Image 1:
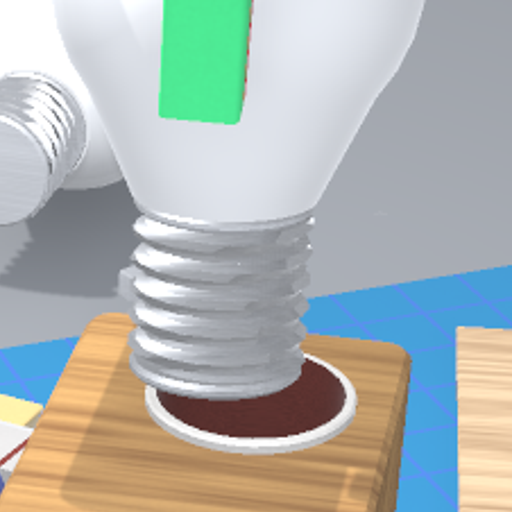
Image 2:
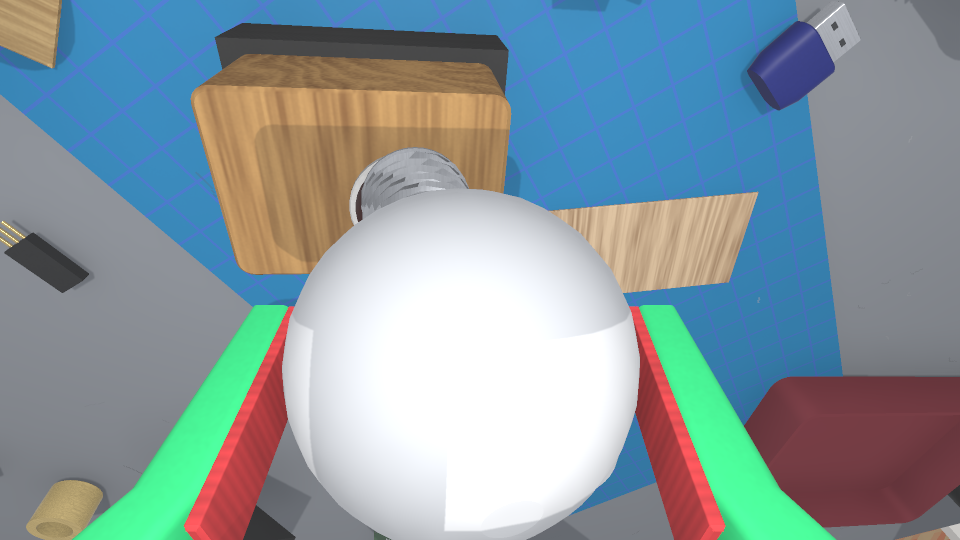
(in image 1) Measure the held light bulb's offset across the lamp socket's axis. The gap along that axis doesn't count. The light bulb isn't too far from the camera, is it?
Yes, it is.
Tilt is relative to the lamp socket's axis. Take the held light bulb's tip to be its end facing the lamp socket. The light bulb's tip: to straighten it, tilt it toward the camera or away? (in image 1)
Away, by 8°.
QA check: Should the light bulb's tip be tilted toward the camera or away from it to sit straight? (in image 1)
The tip should be tilted 8° away from the camera.
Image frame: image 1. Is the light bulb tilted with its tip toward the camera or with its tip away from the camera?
It's tilted 8° with its tip toward the camera.
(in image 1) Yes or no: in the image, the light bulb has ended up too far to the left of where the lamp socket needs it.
Yes
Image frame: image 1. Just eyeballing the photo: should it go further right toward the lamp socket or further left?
It should go further right.
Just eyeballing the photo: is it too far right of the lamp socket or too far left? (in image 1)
It's too far left.
